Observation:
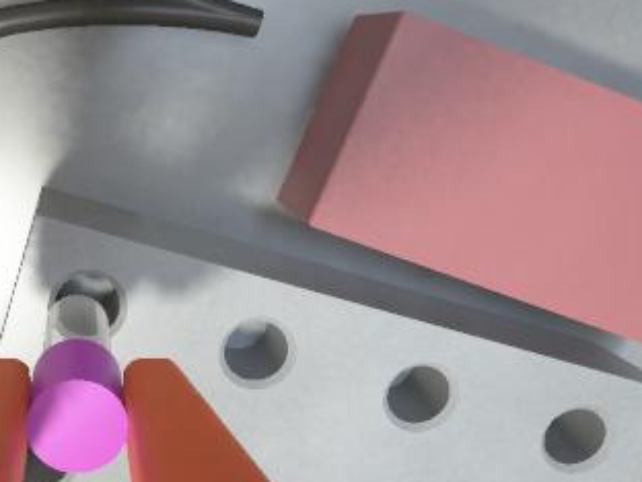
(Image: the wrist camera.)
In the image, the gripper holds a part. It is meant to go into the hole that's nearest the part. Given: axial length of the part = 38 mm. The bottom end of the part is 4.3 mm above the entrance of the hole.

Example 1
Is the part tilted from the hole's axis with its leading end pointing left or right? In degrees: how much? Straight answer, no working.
Right, 1°
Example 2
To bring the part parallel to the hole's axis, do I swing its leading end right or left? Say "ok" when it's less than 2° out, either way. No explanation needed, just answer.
ok
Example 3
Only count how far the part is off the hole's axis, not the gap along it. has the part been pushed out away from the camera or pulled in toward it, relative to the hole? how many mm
pushed out away from the camera, 1 mm
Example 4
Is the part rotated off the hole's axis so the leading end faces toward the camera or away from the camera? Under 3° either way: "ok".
ok
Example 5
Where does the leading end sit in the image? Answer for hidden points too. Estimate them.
(76, 322)
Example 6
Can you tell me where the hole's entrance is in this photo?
(87, 307)
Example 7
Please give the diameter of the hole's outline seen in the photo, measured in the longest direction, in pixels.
66 px
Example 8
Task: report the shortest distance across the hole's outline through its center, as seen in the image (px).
62 px
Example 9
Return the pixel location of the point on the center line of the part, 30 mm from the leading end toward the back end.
(76, 399)
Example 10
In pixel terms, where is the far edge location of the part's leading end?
(78, 348)
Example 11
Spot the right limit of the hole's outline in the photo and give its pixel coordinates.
(120, 306)
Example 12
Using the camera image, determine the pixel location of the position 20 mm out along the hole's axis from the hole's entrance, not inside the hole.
(90, 351)
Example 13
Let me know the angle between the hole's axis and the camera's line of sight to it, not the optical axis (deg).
19°
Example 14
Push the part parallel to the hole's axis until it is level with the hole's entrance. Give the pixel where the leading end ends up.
(76, 314)
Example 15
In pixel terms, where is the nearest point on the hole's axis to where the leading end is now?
(88, 315)
